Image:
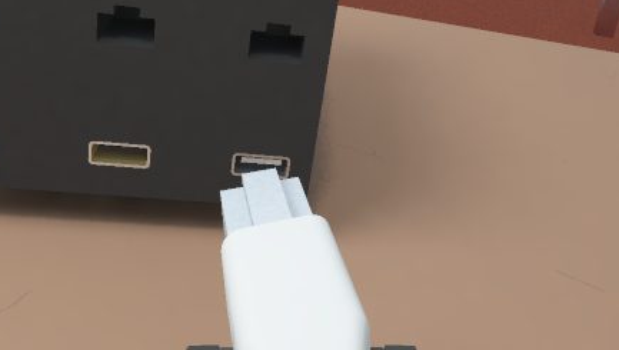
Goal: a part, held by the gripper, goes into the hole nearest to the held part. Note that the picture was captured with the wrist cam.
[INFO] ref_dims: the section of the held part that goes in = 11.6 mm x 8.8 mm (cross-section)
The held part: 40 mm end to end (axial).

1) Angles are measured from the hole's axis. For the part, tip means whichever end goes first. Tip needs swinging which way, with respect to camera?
Toward the camera.
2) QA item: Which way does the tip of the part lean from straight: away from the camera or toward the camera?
The tip leans 4.1° away from the camera.
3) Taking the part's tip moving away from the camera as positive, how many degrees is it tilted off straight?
4.1°
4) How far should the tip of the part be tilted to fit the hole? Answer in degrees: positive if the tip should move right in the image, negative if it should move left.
+11.1°
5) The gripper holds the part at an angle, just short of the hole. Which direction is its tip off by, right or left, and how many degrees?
Left, 11.1 degrees
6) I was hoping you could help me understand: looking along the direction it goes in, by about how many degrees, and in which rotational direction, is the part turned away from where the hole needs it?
10.0° counterclockwise
